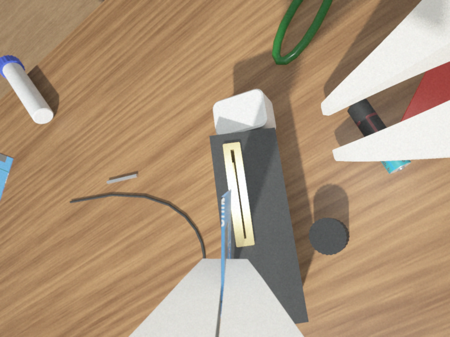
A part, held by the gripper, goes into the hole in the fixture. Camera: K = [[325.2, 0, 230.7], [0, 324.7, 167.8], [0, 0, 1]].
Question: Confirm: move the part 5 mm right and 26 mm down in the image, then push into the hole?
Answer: No. That move goes the wrong way. Swing the part's tail end 11° up in the image, pivoting on its tip. Roll it 8° counterclockwise, as seen from its tail end. Shift the part 5 mm right and 26 mm up in the image. Then slide it straight in.
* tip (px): [230, 236]
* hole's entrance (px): [238, 192]
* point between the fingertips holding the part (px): [225, 266]
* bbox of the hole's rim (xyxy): [230, 149, 246, 238]
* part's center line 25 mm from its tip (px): [228, 245]
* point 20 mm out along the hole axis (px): [238, 187]
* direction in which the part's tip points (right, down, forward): [0.03, 0.04, 1.00]
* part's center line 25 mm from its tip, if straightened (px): [230, 235]
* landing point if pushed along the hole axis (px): [230, 236]
